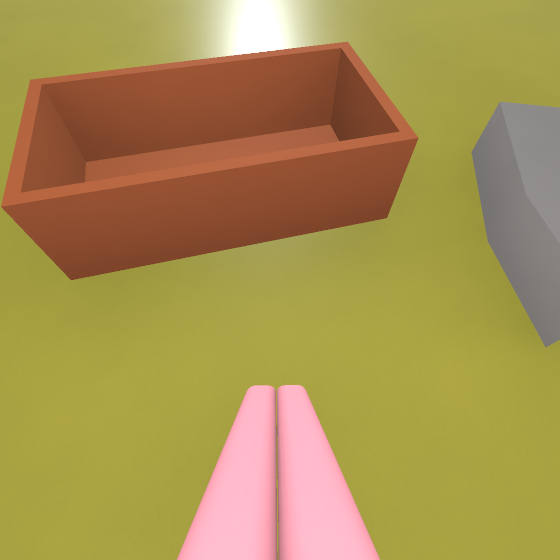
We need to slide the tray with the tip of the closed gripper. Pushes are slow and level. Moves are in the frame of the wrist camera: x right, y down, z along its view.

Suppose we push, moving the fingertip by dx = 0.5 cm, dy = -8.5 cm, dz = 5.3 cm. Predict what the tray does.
It slides, and turns counterclockwise by about 40° (seen from above).

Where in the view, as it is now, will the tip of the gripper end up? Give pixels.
(290, 136)

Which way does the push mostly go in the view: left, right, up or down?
up

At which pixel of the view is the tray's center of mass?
(220, 162)

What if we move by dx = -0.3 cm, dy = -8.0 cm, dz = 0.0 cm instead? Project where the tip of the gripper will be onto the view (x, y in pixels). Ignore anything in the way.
(262, 65)

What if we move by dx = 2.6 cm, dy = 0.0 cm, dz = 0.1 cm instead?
(383, 398)

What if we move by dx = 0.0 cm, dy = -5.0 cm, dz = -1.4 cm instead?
(275, 173)

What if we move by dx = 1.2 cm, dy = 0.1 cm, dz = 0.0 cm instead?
(326, 404)

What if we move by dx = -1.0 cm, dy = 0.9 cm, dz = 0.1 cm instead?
(235, 437)

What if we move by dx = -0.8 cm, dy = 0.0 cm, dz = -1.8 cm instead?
(232, 433)
